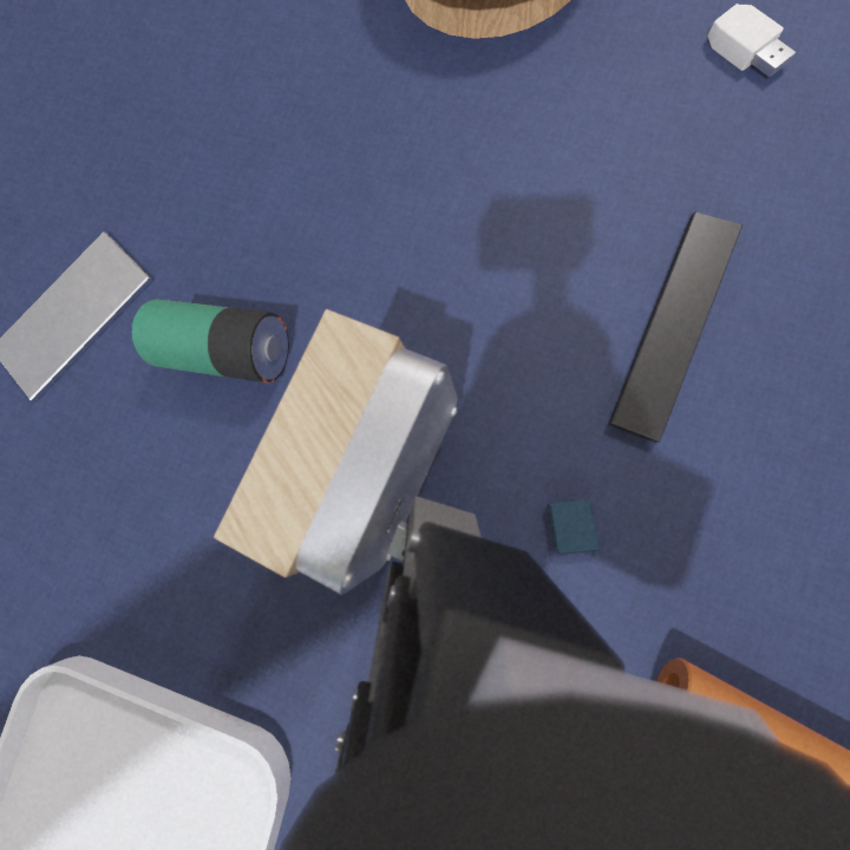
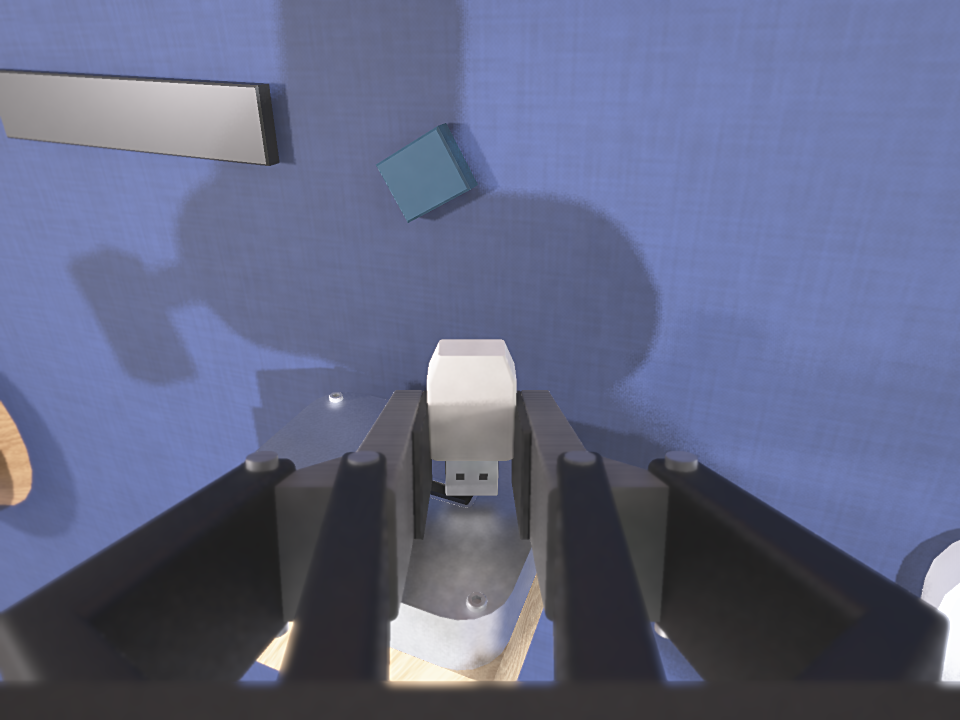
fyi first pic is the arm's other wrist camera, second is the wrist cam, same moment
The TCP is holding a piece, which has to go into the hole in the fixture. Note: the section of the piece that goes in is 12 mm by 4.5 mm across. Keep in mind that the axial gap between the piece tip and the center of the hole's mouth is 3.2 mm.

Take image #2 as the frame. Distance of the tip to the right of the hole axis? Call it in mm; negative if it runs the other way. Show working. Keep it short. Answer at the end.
Tip at (471, 489), hole at (447, 492)
Gap along the axis ≈ 3.2 mm
Pushed straight in, it lands at (471, 500)
Its miss has a component of 24.0 px right
Scale that way ≈ 4.21 px/mm
Offset = 24.0 / 4.21 = 5.7 mm
Final answer: 5.7
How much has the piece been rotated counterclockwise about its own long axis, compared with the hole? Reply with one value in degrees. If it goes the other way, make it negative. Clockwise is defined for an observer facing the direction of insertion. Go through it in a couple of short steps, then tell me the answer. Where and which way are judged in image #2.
Across its tip, its midline runs from (446, 489) to (497, 489)
Matched to the hole, that would run from (448, 483) to (495, 496)
So it's rolled about 22° counterclockwise
Final answer: 22
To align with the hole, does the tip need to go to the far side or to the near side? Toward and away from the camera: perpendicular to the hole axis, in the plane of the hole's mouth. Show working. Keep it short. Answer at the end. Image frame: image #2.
Image #2: tip at (471, 489), hole at (447, 492)
Image #1: tip at (394, 537), hole at (394, 516)
Let g be the gap along the axis, d the offset away from image #2's camera, and s the offset to the right in image #2
s ≈ 5.7 mm
In image #2 it looks 0.5 mm out along the axis: 0.75 g + 0.66 d - 0.02 s = 0.5
In image #1 it looks 3.3 mm out along the axis: 0.98 g + 0.16 d + 0.09 s = 3.3
Solving: g = 3.3 mm, d = -2.8 mm
Final answer: Far side
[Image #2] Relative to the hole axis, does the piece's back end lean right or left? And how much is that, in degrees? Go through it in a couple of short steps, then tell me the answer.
Tip at (471, 489)
30 mm back along its center line: (471, 379)
If it were straight, that would be at (473, 379)
The difference has a component of 2.2 px left
At about 4.75 px/mm, that's 2.2 / 4.75 = 0.5 mm
Its back end leans asin(0.5 / 30) = 1° that way, so its tip points right
Final answer: 1° left
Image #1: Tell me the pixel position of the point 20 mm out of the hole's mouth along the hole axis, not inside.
(445, 541)
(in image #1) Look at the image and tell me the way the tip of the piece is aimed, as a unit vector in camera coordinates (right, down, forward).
[-0.90, -0.37, 0.21]
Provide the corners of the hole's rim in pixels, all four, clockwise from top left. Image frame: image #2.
(428, 479), (475, 492), (467, 505), (419, 491)
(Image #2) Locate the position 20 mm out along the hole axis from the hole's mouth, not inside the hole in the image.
(447, 423)
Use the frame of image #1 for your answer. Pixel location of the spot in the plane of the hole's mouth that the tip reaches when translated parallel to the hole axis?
(386, 533)
